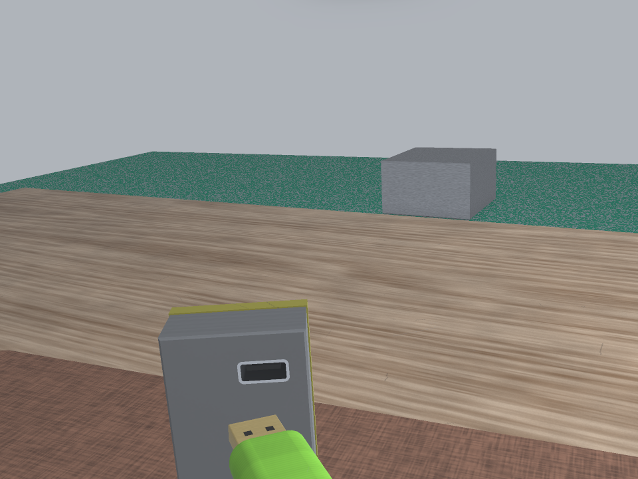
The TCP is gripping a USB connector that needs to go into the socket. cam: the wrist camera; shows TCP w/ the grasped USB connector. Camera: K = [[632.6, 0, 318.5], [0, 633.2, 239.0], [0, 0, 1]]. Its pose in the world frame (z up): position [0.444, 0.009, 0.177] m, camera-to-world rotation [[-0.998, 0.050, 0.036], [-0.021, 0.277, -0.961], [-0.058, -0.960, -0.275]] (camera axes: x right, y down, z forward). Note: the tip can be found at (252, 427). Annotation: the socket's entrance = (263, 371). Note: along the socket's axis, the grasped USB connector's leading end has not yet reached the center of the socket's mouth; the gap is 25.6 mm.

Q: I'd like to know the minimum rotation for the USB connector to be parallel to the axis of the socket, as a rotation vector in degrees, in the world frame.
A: [0, 0, -21]

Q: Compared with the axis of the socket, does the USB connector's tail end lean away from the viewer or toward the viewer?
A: toward

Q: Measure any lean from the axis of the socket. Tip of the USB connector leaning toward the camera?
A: No

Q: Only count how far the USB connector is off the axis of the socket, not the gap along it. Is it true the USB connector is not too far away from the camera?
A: No

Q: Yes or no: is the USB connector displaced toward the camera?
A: No

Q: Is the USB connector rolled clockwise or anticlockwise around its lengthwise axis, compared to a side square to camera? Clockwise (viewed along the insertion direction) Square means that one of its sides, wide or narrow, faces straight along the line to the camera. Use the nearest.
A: clockwise

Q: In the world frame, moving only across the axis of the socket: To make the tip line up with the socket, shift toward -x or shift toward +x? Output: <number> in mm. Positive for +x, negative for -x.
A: -1.1

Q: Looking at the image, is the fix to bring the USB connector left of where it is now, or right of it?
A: The fix is to bring it right.

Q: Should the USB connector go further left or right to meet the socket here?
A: right

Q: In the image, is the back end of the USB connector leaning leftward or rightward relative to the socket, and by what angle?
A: Rightward, 20°

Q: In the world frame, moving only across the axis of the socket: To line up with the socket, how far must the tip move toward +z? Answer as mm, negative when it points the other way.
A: 1.3
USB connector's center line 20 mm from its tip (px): (278, 474)
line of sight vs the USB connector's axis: 34 degrees
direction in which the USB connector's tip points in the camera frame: [-0.38, -0.23, 0.90]
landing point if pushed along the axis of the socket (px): (260, 376)
